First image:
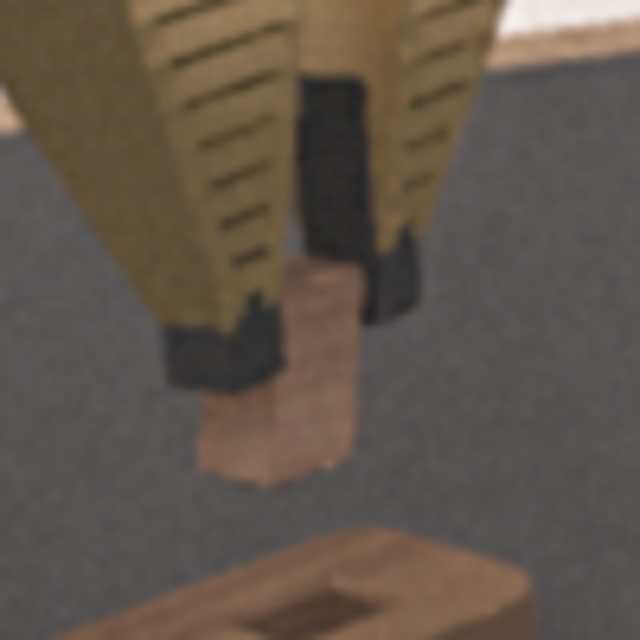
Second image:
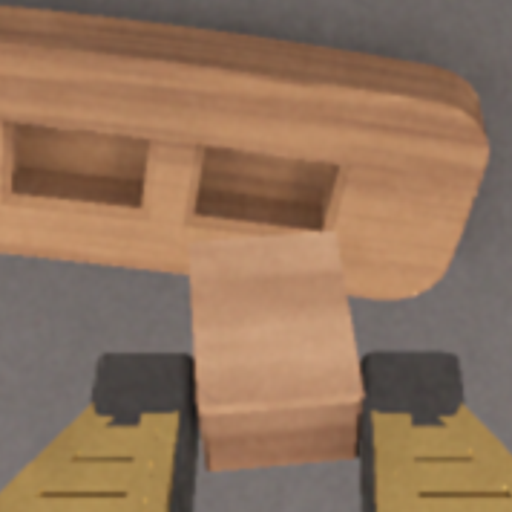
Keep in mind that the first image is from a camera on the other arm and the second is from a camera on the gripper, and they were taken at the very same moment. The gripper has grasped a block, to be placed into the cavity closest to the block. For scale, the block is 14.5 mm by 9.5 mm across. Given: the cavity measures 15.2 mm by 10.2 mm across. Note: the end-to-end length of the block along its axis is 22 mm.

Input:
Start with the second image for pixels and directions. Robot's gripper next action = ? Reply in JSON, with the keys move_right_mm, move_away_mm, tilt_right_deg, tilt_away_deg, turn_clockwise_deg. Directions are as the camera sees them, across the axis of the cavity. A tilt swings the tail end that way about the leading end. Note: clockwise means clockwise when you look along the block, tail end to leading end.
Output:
{"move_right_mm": 0.0, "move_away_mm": 3.9, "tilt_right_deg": -6, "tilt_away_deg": -2, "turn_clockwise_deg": 11}
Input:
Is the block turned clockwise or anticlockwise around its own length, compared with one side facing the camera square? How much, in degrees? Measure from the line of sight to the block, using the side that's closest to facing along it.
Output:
clockwise, 3 deg
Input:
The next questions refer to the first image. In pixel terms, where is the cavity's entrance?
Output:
[312, 610]
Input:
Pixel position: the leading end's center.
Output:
[276, 466]
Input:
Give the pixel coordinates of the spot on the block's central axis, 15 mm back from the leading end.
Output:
[281, 331]
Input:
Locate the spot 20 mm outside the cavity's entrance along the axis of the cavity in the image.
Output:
[303, 437]
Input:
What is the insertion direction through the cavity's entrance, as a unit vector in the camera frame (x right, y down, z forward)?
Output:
[0.12, 0.93, 0.36]
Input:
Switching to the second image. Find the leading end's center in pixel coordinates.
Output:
[263, 267]
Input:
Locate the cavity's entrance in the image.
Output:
[265, 196]
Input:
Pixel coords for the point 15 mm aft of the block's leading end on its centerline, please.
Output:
[276, 381]
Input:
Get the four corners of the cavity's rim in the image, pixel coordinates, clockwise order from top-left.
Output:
[204, 151], [340, 170], [322, 238], [192, 221]
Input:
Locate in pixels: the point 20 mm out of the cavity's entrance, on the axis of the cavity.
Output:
[262, 323]
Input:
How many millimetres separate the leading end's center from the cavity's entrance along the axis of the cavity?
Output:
16.0 mm
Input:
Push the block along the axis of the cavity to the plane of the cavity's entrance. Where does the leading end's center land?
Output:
[265, 168]
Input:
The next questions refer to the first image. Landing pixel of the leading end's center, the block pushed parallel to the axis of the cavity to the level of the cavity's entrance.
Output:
[283, 603]
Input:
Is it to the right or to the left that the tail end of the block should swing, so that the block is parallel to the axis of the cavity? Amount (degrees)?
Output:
left, 5 deg
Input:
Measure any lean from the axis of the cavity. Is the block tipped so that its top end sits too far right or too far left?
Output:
right
